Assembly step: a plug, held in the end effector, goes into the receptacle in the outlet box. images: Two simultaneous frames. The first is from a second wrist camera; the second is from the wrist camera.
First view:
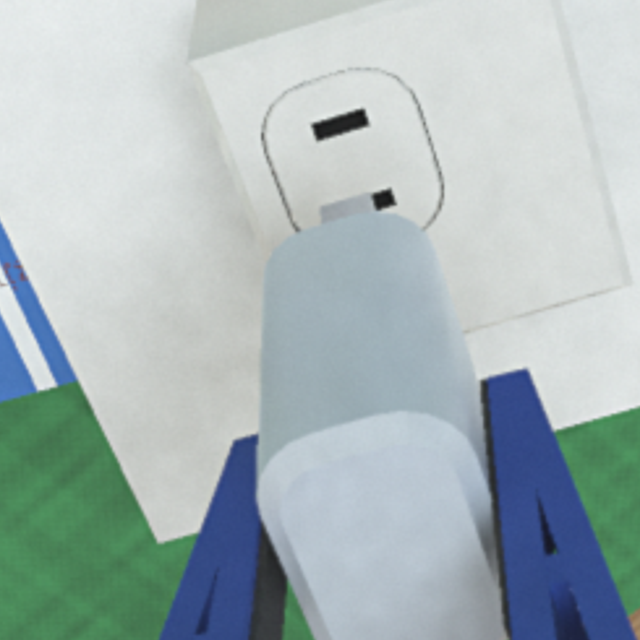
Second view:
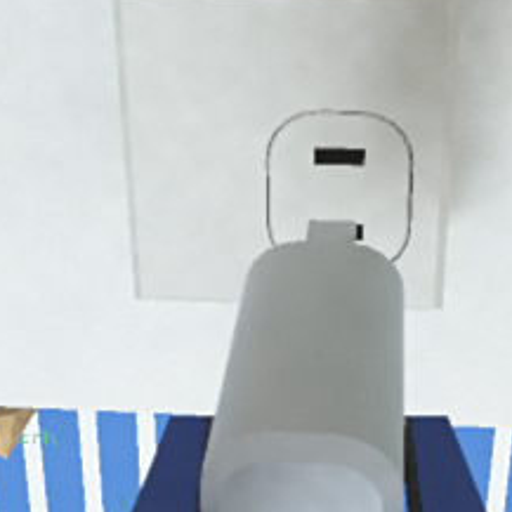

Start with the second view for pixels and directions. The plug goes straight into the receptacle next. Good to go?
Yes. It's lined up and straight, so guide it straight in.
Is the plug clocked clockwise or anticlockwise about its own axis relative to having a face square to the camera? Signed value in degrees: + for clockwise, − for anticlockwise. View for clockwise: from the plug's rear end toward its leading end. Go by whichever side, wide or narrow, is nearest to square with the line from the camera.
-5
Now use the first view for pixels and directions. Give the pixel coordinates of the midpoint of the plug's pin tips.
(362, 246)
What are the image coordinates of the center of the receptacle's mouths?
(354, 165)
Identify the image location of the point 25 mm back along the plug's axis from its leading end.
(373, 355)
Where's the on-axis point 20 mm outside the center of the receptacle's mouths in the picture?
(362, 232)
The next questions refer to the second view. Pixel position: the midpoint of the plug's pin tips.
(332, 265)
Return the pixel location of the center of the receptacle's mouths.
(339, 194)
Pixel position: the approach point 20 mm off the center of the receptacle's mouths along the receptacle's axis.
(331, 258)
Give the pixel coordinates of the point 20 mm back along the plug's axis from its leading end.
(323, 345)
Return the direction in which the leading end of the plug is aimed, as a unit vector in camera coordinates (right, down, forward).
[0.07, -0.48, 0.87]
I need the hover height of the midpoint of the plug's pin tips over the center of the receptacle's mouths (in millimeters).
23
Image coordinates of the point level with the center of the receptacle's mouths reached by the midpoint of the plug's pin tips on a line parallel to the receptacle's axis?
(340, 192)
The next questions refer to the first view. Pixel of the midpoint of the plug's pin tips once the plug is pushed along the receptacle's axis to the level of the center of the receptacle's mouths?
(353, 168)
